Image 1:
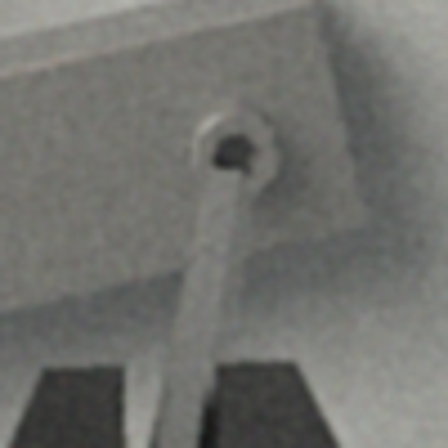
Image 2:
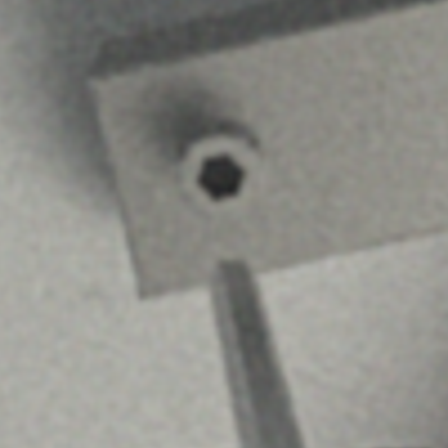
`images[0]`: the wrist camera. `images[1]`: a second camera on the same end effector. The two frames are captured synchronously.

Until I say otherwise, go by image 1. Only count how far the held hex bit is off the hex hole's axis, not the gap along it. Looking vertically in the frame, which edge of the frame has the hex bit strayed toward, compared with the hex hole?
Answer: The top edge
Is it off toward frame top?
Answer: Yes
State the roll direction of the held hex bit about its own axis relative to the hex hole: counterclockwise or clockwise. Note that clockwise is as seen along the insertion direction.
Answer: clockwise
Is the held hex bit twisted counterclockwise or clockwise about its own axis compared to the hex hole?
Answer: clockwise
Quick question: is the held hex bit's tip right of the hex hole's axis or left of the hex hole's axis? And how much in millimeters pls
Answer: 2 mm left
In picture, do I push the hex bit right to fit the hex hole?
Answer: Yes
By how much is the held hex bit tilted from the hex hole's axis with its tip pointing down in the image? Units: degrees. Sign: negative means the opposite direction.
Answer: -1.5
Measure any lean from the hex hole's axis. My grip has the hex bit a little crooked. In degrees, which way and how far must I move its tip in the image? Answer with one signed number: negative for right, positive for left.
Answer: 5.4°
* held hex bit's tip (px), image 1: (228, 191)
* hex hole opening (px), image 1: (236, 156)
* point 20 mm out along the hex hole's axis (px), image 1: (245, 217)
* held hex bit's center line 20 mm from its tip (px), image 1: (214, 271)
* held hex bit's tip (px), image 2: (232, 281)
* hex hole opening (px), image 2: (220, 177)
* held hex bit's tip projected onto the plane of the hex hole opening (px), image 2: (236, 205)
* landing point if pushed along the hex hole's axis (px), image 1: (220, 127)
